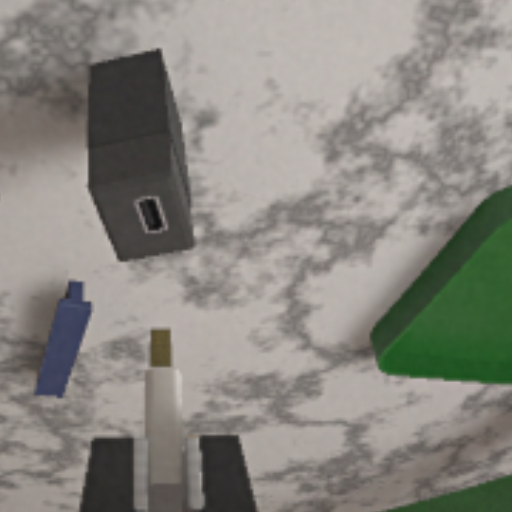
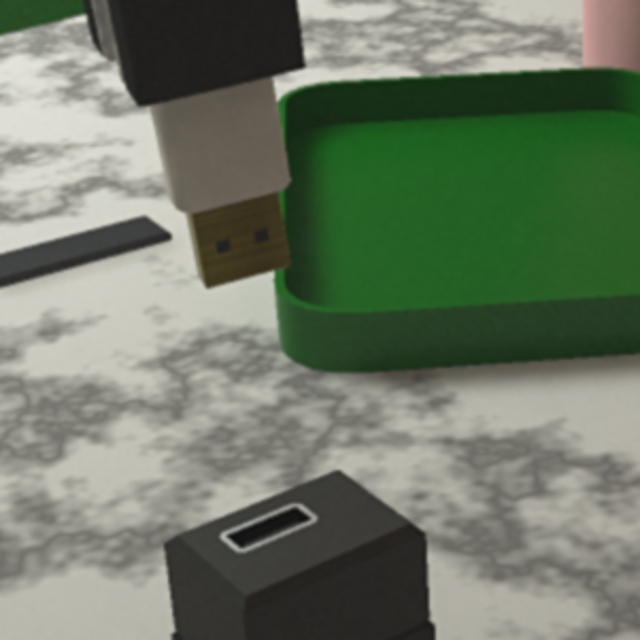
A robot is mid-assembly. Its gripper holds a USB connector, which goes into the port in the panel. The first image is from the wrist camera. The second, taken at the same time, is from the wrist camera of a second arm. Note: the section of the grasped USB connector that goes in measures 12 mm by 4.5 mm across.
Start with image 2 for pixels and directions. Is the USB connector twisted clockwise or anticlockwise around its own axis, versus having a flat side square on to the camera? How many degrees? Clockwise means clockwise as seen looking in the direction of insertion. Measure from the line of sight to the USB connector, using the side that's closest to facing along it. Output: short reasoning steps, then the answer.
Across its tip, its midline runs from (202, 283) to (286, 260)
Square to the camera, that would run from (200, 279) to (288, 264)
So it's rolled about 12° anticlockwise
Final answer: anticlockwise, 12 deg
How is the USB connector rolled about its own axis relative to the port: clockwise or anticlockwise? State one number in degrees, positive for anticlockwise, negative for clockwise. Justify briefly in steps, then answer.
Across its tip, its midline runs from (202, 283) to (286, 260)
Matched to the port, that would run from (206, 287) to (282, 256)
So it's rolled about 15° clockwise
Final answer: -15
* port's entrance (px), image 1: (151, 215)
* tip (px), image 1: (159, 343)
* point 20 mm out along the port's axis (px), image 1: (155, 272)
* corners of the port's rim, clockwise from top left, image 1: (137, 201), (154, 197), (165, 228), (148, 231)
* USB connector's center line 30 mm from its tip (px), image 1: (163, 458)
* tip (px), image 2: (244, 272)
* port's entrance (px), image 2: (269, 527)
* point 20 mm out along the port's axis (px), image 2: (258, 409)
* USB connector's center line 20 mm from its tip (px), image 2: (219, 137)
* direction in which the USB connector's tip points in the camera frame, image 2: [0.09, 0.87, 0.49]
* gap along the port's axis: 41.4 mm
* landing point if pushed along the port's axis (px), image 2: (269, 527)
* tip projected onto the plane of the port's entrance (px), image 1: (151, 215)
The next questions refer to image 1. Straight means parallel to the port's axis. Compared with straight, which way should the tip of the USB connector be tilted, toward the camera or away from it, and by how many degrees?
Toward the camera, 5°
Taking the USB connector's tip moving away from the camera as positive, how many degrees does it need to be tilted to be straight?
-5°
